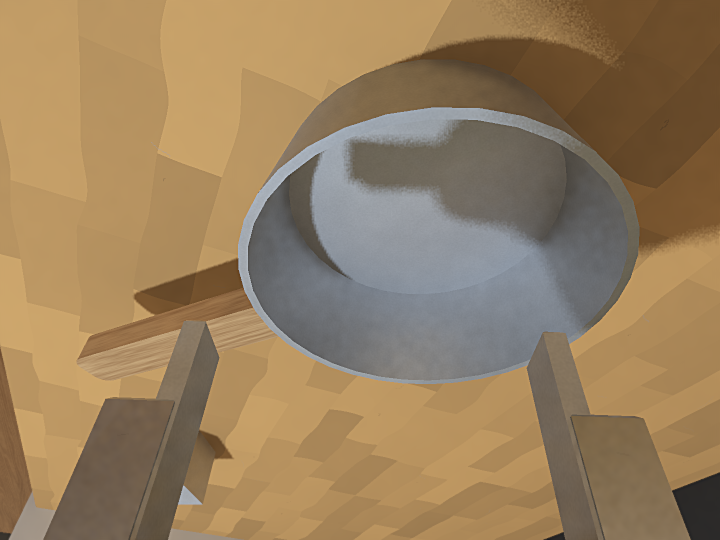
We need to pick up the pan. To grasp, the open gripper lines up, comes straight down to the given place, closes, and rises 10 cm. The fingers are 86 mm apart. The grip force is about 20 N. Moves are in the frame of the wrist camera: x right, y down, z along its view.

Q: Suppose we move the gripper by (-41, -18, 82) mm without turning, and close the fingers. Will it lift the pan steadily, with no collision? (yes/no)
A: no
